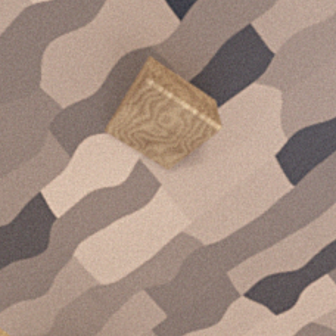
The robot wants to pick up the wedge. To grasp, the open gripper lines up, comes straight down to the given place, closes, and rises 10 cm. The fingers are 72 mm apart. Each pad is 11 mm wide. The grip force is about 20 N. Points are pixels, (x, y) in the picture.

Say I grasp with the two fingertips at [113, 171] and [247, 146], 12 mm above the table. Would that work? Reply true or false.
false
